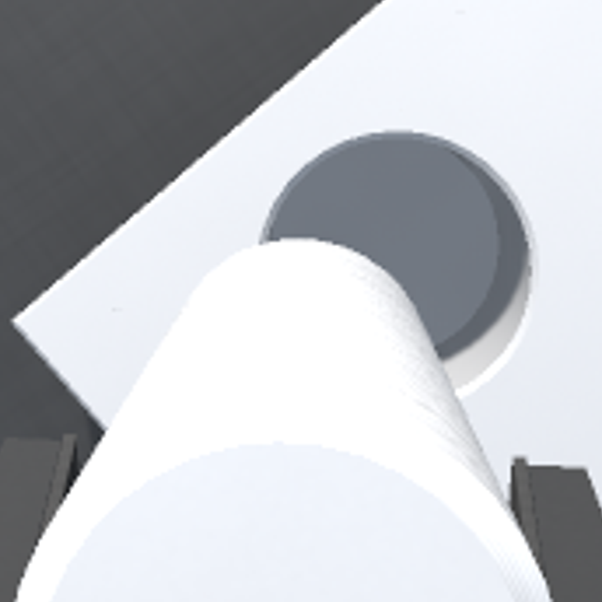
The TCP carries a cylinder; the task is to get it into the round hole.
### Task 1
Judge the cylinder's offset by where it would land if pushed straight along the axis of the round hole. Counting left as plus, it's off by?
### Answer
13.3 mm
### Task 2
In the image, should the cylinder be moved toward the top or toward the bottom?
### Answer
Top
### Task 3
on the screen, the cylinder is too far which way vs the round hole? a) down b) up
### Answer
a
